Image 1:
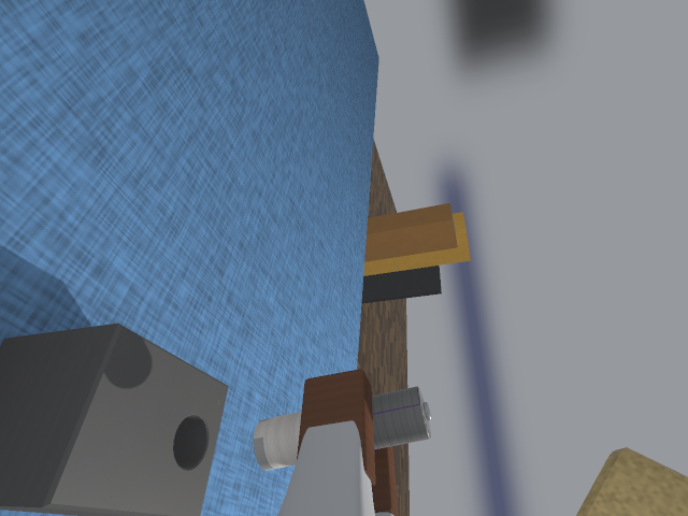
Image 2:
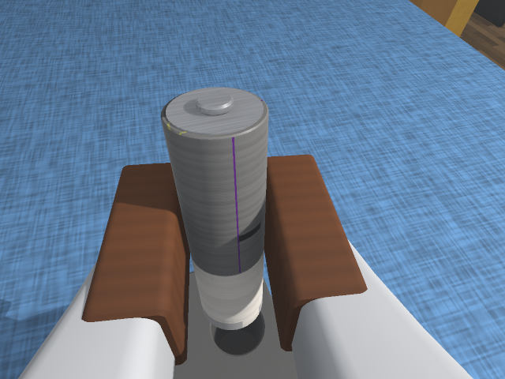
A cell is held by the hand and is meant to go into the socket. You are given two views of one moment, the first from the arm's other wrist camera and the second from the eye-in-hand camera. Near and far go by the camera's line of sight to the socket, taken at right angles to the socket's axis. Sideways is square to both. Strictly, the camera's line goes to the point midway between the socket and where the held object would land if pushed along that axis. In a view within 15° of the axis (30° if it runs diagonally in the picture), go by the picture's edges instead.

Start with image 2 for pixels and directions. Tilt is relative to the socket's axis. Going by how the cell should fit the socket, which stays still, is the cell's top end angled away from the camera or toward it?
The top end is angled 10 degrees away from the camera.

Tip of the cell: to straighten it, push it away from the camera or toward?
Away

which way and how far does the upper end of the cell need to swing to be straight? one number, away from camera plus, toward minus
-10°

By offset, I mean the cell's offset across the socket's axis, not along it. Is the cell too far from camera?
No

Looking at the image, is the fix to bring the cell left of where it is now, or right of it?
The fix is to bring it right.

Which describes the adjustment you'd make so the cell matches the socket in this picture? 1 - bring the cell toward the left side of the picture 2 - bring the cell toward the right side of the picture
2
